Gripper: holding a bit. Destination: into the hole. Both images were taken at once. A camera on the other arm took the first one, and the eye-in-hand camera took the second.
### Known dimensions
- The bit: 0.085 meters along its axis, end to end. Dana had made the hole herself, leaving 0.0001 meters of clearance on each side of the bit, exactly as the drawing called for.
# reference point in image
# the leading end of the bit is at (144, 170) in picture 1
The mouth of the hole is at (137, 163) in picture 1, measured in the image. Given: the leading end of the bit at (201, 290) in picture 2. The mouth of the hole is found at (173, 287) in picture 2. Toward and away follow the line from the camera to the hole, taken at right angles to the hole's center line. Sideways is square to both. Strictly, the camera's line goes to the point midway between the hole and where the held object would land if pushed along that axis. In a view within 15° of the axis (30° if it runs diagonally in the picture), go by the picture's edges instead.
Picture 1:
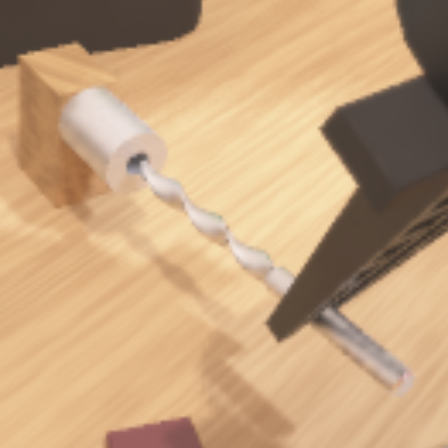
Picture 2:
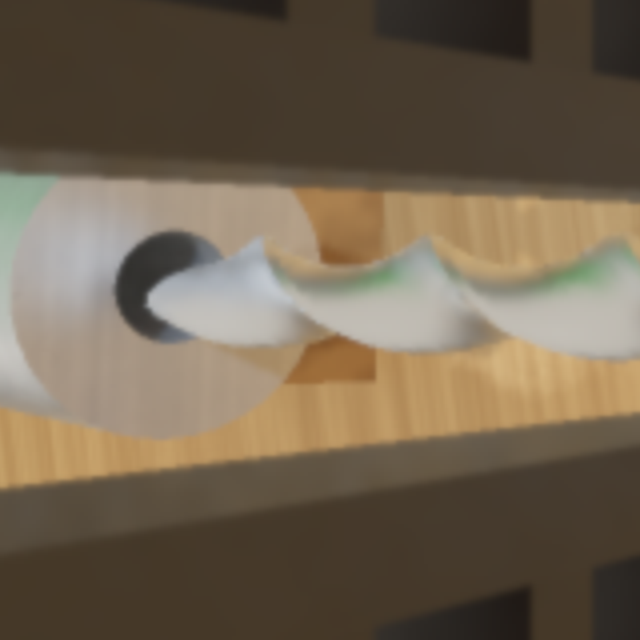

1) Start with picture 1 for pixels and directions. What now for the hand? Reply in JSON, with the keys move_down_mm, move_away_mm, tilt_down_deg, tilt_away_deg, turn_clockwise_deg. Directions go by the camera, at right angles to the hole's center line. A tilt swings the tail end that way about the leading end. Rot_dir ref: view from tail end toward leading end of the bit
{"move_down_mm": 0.1, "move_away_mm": 0.0, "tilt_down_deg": 3, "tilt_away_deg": -3, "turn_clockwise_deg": 0}
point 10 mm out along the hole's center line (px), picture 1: (159, 185)
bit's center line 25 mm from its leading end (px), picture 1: (209, 223)
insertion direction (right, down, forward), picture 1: [-0.57, -0.50, 0.65]
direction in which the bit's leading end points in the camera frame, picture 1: [-0.63, -0.48, 0.61]
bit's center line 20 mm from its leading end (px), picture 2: (404, 293)
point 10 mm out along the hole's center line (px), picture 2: (267, 301)
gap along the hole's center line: 3 mm
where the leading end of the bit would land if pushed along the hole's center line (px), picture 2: (172, 286)
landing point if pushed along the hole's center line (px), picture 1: (137, 163)

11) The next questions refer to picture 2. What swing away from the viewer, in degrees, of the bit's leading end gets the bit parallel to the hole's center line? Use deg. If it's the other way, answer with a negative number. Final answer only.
-0.7
